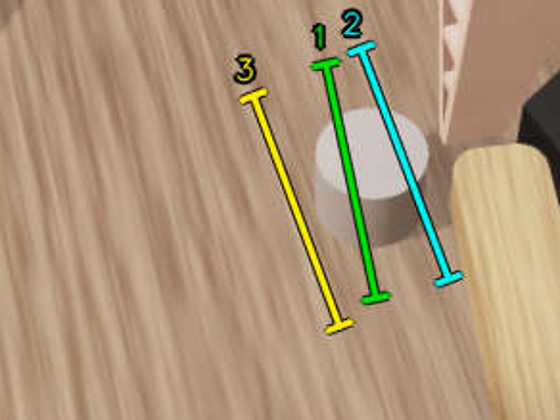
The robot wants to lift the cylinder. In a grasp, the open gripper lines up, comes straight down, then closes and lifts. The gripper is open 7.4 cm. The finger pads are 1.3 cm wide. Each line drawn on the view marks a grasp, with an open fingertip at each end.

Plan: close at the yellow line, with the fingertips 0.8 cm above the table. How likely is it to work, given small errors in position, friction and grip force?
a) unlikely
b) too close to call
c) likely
a
